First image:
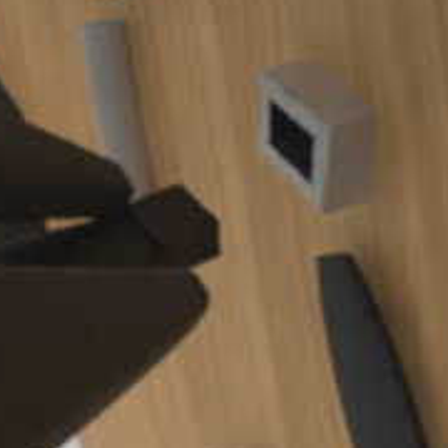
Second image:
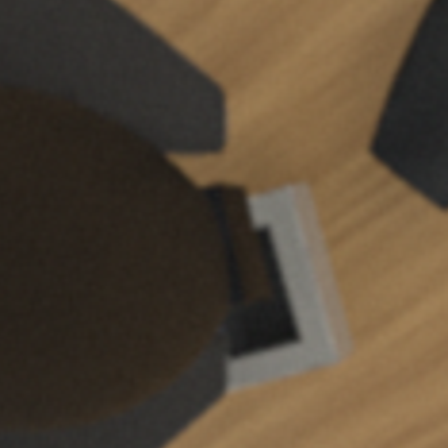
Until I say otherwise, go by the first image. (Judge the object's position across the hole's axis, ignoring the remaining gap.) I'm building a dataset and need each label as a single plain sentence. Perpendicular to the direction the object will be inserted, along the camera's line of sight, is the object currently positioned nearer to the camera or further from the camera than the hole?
It is positioned nearer to the camera.
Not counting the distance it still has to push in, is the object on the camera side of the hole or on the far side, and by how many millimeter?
On the camera side, 1.1 mm.
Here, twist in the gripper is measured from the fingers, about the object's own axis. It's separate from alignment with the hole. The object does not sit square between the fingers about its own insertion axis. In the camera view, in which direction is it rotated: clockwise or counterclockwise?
Counterclockwise
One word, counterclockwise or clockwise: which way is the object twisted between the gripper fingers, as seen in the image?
counterclockwise
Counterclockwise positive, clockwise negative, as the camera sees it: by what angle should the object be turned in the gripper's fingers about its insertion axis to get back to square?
-14°
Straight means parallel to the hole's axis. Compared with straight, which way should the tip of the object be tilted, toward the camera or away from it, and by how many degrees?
Toward the camera, 3°
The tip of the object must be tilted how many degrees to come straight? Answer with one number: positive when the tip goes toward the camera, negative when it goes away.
+3°
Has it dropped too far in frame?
Yes
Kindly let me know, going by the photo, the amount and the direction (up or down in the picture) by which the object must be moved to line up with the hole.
Up, 6.4 mm
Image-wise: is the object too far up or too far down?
Too far down
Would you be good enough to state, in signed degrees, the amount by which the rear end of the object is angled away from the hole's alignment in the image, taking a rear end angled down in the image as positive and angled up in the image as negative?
+4°
